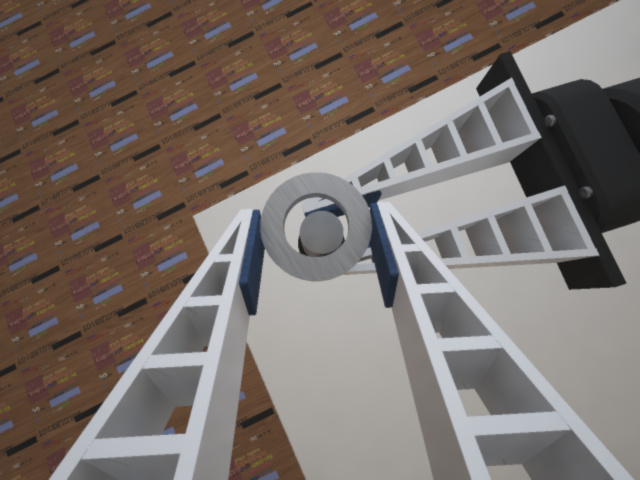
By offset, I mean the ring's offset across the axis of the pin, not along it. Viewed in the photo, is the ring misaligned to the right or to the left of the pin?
Left

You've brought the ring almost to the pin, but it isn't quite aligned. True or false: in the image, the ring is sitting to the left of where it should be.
True

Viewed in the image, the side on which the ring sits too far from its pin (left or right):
Left

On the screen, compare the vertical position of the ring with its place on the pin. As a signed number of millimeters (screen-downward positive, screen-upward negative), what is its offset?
+2 mm
